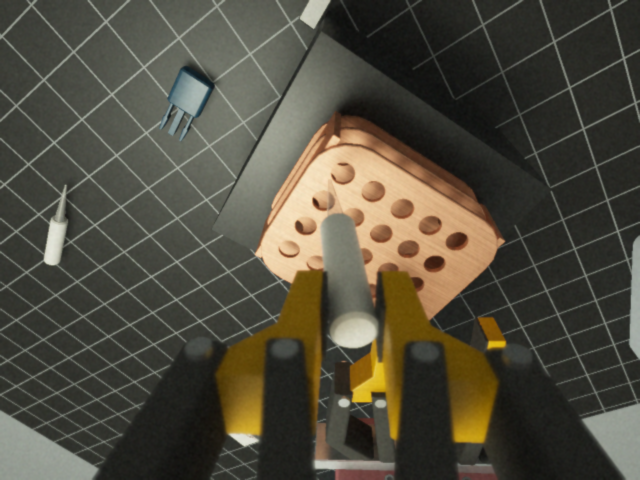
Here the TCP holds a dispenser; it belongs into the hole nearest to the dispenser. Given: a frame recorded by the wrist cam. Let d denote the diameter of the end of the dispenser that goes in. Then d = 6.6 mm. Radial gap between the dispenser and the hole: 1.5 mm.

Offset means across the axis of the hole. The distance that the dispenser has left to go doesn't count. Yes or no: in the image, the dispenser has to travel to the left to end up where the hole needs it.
No
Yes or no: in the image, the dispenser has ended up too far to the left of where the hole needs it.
Yes
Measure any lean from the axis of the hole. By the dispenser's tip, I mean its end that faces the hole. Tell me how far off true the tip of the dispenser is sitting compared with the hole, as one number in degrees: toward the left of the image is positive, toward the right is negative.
6°
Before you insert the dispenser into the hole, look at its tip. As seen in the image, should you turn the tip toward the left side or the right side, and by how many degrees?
The right side, 6 degrees
